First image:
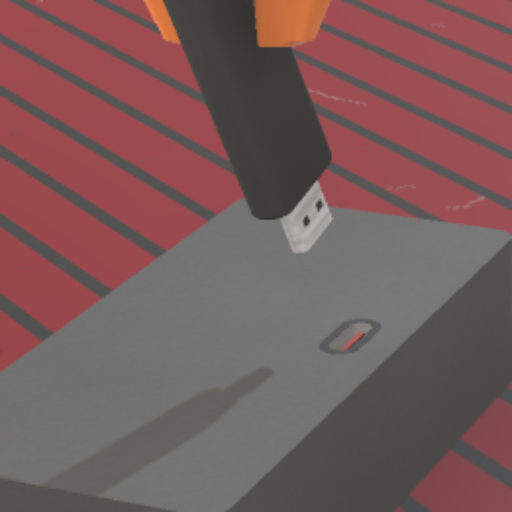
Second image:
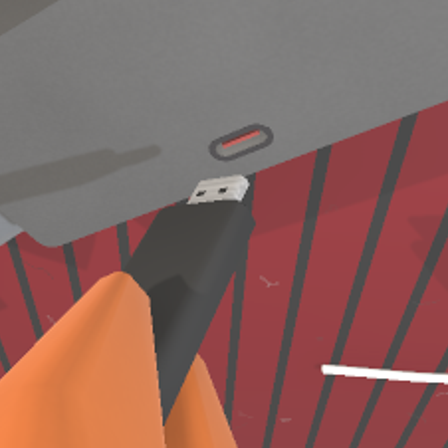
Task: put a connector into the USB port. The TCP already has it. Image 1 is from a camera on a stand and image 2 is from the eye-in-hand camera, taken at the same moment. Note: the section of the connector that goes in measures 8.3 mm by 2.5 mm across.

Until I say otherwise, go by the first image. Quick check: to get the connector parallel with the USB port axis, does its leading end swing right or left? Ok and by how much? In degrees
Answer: 16 deg left
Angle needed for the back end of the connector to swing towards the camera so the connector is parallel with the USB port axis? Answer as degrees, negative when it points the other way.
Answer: -7
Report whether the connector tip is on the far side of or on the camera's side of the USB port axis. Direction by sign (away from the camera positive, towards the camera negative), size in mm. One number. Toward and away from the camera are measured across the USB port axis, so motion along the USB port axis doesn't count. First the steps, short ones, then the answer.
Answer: The first image: leading end at [313, 236], USB port at [350, 336]
The second image: leading end at [223, 183], USB port at [240, 143]
Let g be the gap along the axis, d the offset away from the first image's camera, and s the offset to the right in the first image
s ≈ -4.0 mm
In the first image it looks 12.6 mm out along the axis: 0.91 g + 0.41 d = 12.6
In the second image it looks 5.9 mm out along the axis: 0.69 g - 0.62 d + 0.38 s = 5.9
Solving: g = 12.8 mm, d = 2.3 mm
Answer: 2.3
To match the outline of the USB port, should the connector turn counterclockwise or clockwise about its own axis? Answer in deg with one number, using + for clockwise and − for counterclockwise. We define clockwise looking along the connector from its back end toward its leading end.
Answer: -3
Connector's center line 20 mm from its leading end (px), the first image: [256, 94]
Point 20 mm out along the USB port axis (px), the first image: [342, 185]
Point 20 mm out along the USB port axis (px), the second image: [236, 241]
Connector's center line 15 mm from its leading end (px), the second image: [183, 258]
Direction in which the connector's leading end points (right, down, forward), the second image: [0.42, -0.62, 0.67]
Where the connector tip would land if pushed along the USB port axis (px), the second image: [227, 124]
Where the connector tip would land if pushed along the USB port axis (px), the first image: [318, 330]
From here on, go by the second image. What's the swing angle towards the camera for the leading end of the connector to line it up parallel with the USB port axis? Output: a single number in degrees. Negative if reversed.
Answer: 3
